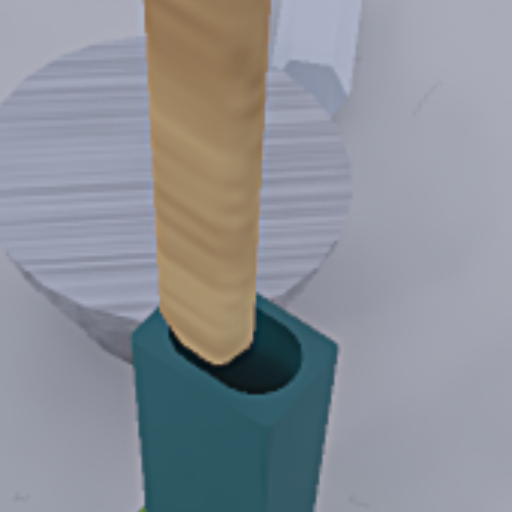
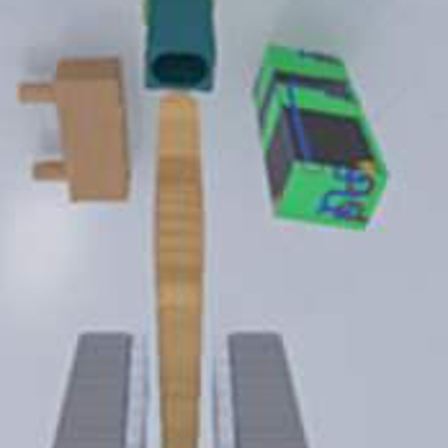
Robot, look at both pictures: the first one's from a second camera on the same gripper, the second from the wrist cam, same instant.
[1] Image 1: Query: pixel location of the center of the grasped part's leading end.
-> (206, 343)
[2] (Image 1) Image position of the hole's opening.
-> (235, 342)
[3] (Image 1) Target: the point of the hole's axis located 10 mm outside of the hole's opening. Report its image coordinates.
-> (237, 282)
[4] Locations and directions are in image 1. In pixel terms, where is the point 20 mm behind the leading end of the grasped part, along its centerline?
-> (206, 208)
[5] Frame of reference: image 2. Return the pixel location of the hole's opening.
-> (179, 69)
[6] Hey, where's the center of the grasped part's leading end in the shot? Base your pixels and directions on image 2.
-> (178, 95)
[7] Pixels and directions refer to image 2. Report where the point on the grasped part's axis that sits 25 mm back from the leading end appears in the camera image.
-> (178, 154)
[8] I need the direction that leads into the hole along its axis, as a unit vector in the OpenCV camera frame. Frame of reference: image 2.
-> [0.00, -0.51, 0.86]
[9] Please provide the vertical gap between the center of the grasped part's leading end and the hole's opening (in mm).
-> 5
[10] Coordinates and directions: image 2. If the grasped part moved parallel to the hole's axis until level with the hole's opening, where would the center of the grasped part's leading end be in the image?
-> (178, 85)
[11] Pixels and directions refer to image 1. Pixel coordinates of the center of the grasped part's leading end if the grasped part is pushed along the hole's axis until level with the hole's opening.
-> (206, 372)
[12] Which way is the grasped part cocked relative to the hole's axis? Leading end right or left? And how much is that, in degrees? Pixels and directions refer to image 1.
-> 0.0°
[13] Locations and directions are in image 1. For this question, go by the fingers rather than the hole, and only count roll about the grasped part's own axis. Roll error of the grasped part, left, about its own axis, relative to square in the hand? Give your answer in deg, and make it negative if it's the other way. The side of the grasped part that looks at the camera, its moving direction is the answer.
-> +5.2
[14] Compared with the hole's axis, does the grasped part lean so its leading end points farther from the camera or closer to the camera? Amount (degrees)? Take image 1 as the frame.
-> 0.0°
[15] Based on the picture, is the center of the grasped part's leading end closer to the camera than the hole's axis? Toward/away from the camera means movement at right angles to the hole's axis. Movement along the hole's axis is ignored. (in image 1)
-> Yes
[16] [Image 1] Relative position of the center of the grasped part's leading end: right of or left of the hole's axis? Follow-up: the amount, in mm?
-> 3 mm left
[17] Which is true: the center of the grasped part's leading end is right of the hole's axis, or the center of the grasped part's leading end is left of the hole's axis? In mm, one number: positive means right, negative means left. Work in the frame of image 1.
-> -3
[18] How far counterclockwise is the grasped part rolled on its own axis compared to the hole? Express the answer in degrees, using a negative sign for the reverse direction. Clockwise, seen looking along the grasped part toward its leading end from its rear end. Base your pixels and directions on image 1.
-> -1.9
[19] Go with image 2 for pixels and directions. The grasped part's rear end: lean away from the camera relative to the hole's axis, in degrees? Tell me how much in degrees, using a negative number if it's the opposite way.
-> 0.0
